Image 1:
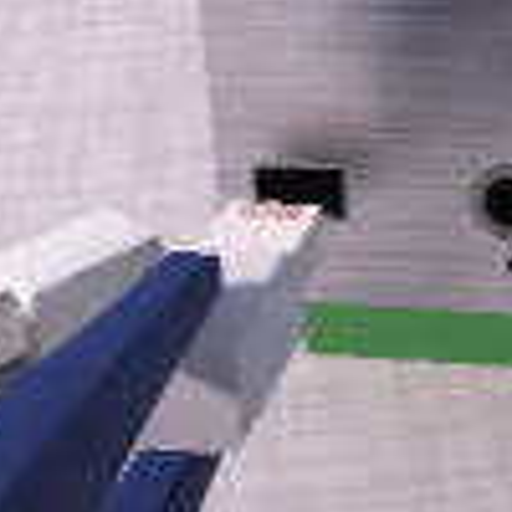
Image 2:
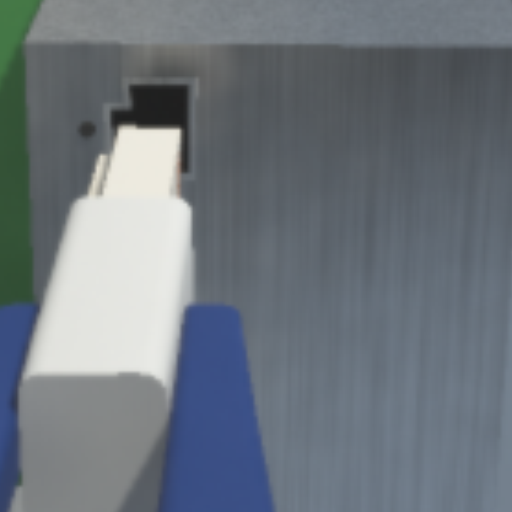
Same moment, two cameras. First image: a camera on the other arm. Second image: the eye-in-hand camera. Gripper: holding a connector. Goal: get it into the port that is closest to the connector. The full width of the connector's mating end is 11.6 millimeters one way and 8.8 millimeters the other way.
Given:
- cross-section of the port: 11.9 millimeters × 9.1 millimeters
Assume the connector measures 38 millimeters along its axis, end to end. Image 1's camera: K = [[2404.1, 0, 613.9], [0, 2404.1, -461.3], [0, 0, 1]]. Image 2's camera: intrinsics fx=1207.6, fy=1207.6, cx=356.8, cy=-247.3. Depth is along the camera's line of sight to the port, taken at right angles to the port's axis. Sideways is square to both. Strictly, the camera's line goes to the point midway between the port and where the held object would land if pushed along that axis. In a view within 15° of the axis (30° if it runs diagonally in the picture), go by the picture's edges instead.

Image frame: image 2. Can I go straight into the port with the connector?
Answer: Yes. It's lined up and straight, so guide it straight in.
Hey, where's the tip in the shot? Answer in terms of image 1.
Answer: [278, 226]
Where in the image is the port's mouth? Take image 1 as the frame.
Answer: [299, 192]
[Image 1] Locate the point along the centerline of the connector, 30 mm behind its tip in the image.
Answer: [195, 361]
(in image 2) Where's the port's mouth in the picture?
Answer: [159, 129]
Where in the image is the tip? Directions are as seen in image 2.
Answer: [150, 173]
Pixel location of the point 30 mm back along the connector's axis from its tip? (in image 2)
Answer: [109, 379]
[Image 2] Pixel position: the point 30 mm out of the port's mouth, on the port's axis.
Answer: [124, 306]
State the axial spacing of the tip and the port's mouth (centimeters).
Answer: 0.9 cm
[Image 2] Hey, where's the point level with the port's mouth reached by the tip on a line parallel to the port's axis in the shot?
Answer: [159, 129]
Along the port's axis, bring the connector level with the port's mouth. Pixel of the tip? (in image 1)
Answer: [299, 192]
